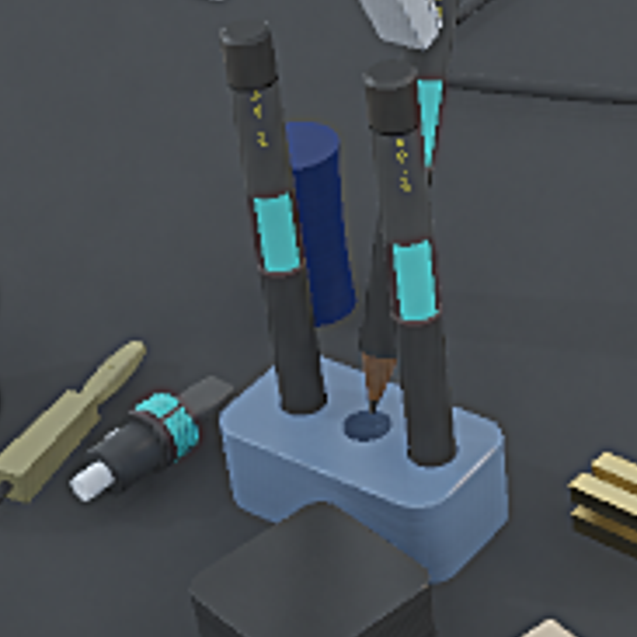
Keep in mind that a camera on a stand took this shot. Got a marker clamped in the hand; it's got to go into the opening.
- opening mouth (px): [366, 425]
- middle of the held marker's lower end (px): [371, 413]
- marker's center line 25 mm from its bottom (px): [385, 320]
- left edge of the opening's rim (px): [342, 428]
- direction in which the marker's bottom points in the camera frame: [-0.16, 0.92, 0.35]
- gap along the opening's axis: 0.3 mm
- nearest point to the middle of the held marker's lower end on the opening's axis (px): [366, 424]
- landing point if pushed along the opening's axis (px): [372, 414]
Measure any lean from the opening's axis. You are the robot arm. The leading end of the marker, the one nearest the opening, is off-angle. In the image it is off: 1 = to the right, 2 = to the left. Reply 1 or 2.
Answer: 2
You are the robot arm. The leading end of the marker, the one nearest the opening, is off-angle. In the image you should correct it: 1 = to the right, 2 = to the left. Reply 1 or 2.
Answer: 1
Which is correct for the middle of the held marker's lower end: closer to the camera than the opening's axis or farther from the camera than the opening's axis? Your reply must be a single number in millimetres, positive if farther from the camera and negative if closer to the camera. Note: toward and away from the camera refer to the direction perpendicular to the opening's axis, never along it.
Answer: 4.2
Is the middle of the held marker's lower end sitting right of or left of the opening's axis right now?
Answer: right
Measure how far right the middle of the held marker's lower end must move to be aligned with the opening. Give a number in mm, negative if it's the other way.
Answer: -1.6
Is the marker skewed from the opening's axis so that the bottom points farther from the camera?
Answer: no
